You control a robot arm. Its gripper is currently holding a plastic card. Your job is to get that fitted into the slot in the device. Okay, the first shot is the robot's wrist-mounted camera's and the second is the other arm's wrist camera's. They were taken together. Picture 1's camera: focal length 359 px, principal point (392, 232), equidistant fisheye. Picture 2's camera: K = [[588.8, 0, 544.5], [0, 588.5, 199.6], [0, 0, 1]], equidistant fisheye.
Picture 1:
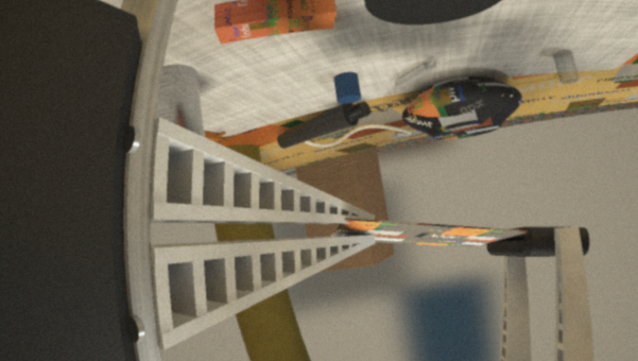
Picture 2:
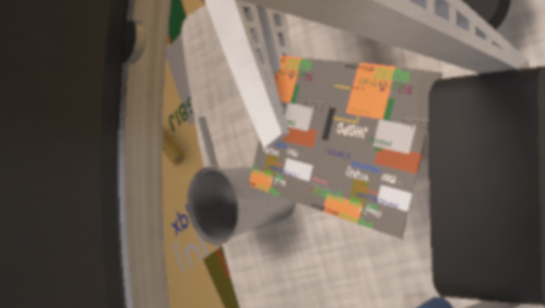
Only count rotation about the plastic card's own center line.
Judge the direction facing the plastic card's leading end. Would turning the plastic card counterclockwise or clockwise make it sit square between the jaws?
counterclockwise
